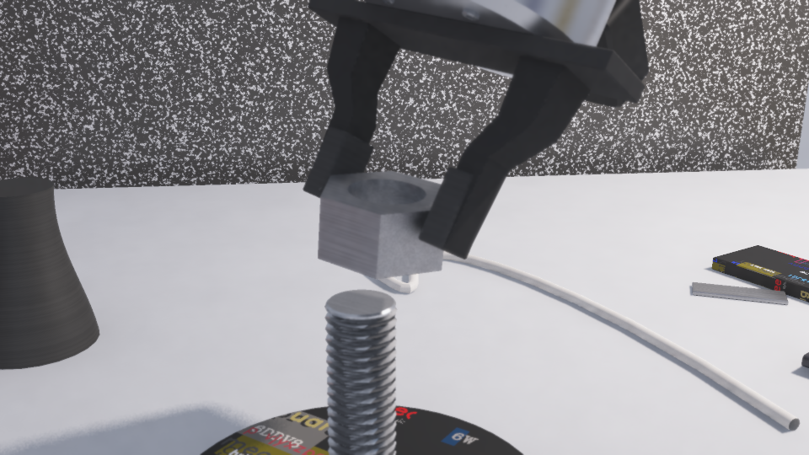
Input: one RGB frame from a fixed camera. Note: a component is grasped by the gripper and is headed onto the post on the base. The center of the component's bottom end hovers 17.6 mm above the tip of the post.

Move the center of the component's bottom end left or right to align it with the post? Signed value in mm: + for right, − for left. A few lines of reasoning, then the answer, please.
Leading end at [382, 251], post at [360, 301]
Gap along the axis ≈ 17.6 mm
Pushed straight on, it lands at [382, 302]
Its miss has a component of 21.6 px right
Scale that way ≈ 3.07 px/mm
Offset = 21.6 / 3.07 = 7.0 mm
Final answer: -7.0
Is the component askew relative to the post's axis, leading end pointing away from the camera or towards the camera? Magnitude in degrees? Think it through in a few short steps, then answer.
If it were straight, the component would be seen about 71° from end-on
It's seen about 68° from end-on
Its top leans 71 - 68 = 3° towards the camera, so its leading end points away from the camera
Final answer: 3° away
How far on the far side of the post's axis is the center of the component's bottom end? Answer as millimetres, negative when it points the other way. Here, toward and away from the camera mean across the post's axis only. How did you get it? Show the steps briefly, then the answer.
Leading end at [382, 251], post at [360, 301]
Gap along the axis ≈ 17.6 mm
Pushed straight on, it lands at [382, 302]
Its miss has a component of 1.1 px towards the camera
Scale that way ≈ 1.16 px/mm
Offset = 1.1 / 1.16 = 0.9 mm
Final answer: -0.9
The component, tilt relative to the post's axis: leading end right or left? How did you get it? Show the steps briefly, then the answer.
Leading end at [382, 251]
20 mm back along its center line: [386, 192]
If it were straight, that would be at [382, 191]
The difference has a component of 4.5 px right
At about 3.2 px/mm, that's 4.5 / 3.2 = 1.4 mm
Its top leans asin(1.4 / 20) = 4° that way, so its leading end points left
Final answer: left
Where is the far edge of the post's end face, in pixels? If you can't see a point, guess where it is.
[361, 289]
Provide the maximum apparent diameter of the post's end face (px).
66
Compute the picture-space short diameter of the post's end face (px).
25
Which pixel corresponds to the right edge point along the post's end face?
[394, 301]
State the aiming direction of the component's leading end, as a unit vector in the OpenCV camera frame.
[-0.08, 0.93, 0.35]
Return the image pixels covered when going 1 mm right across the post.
3.1
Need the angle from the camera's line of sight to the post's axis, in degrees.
68
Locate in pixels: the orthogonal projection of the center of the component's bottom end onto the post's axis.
[360, 250]
